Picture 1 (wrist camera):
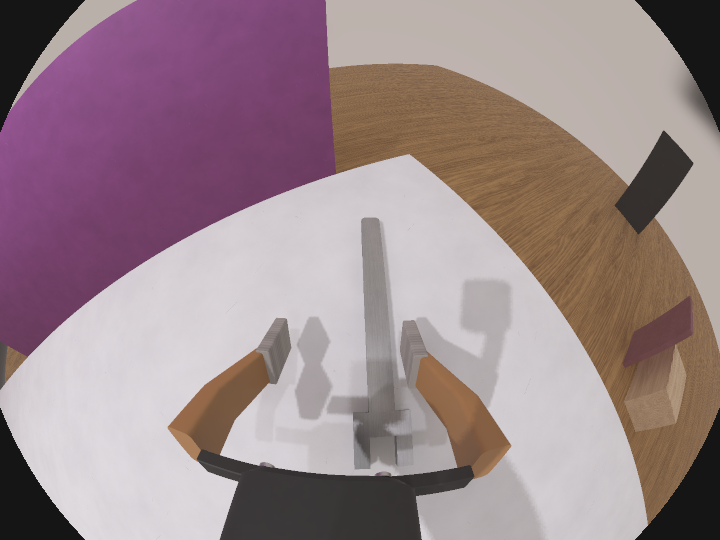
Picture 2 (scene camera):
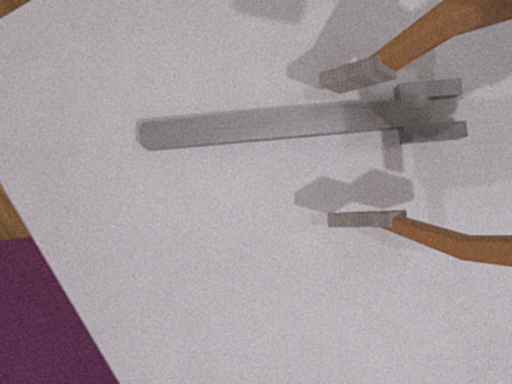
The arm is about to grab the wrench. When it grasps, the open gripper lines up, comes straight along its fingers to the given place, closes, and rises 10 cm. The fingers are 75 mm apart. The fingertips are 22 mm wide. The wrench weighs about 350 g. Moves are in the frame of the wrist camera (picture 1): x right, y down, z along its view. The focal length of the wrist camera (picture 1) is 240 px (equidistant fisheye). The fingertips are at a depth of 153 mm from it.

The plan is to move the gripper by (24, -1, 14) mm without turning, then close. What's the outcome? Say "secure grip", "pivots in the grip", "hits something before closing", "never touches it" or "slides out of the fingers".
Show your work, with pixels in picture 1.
Open fingertips: (327, 329) and (430, 329)
Their height above the table: 15 mm
Way in: clear.
The fingers overlap it by 6 mm from their tips.
Width at the pads: 17 mm
Once gripped, the pads press on it head-on.
Weight: about 350 g
Center of mass: (377, 337)
The pads can hold that.
Answer: secure grip

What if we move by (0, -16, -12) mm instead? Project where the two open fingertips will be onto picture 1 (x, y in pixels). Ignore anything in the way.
(282, 313) and (405, 316)

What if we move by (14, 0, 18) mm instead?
(314, 328) and (416, 329)

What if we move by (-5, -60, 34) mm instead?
(293, 248) and (387, 249)

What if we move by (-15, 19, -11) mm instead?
(265, 363) and (379, 369)
